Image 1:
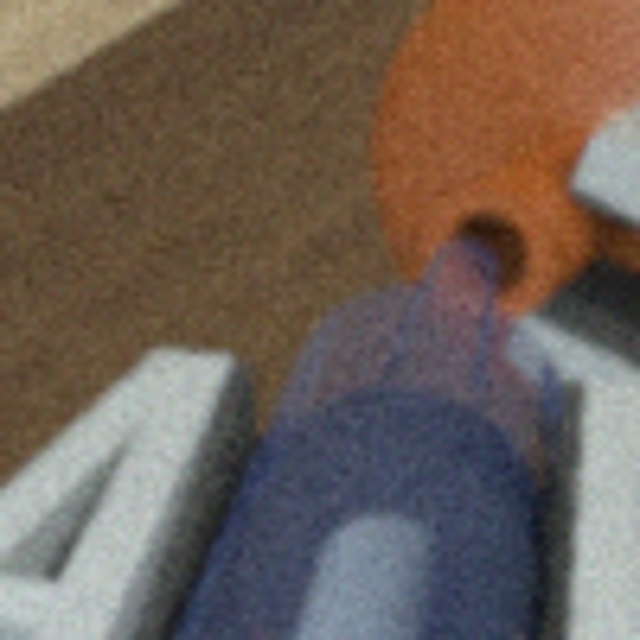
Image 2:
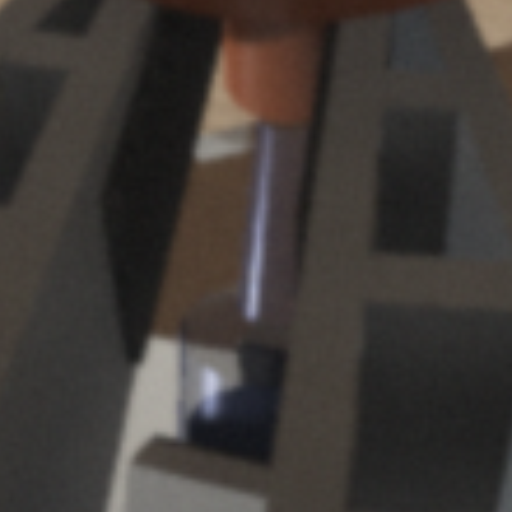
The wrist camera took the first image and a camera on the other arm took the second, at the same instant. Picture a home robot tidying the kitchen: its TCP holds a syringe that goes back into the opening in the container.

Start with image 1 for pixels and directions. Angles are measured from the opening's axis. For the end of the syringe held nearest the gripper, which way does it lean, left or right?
right

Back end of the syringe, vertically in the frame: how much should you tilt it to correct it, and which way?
5°, up

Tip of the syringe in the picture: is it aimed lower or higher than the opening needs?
higher

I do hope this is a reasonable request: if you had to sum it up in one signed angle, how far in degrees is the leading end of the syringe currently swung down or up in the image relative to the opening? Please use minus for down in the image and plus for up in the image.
+5°
